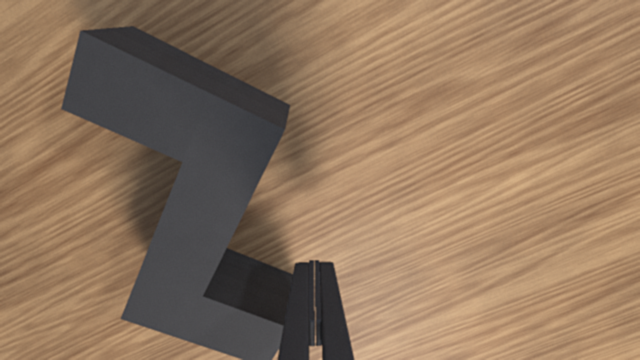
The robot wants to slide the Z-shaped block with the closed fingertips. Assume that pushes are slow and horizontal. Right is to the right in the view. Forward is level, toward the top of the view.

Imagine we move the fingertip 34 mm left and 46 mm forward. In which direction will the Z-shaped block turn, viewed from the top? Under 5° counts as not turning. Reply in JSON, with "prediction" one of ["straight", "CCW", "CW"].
{"prediction": "CCW"}
